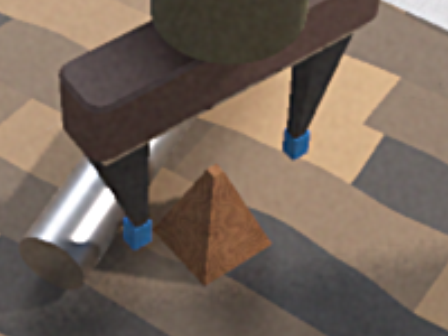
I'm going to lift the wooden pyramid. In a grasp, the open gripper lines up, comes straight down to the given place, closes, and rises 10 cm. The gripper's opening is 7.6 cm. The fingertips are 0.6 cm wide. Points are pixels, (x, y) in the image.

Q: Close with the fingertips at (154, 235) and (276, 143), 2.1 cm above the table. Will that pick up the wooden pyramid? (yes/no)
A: yes
